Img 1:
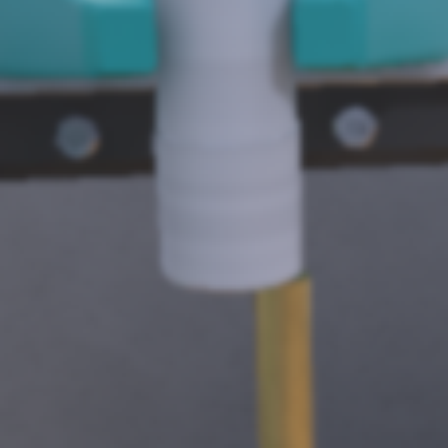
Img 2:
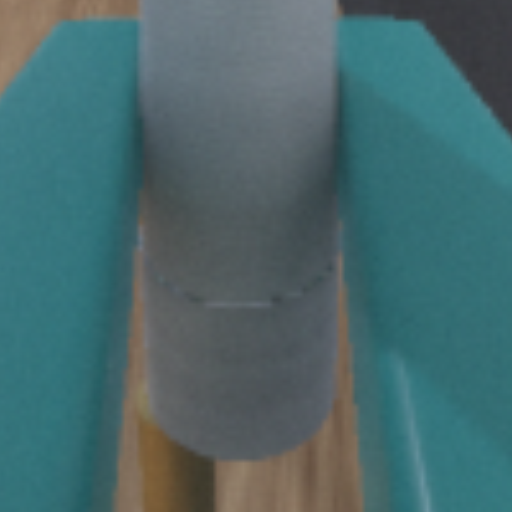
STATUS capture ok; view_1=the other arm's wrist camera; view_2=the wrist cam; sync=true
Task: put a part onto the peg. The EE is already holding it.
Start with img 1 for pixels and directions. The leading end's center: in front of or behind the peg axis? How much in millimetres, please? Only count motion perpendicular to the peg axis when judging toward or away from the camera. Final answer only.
In front, 0.4 mm
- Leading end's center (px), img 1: (232, 270)
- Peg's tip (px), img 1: (281, 275)
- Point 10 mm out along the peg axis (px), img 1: (278, 163)
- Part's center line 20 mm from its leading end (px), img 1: (223, 39)
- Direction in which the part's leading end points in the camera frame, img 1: [0.01, 0.90, 0.43]
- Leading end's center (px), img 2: (241, 387)
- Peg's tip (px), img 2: (174, 397)
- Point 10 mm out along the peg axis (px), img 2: (169, 281)
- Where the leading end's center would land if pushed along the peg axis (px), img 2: (241, 394)
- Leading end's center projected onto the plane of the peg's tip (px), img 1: (232, 278)

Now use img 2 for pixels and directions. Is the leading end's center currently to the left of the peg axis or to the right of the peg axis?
Right

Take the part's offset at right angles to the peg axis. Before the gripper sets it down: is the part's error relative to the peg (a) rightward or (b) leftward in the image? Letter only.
a
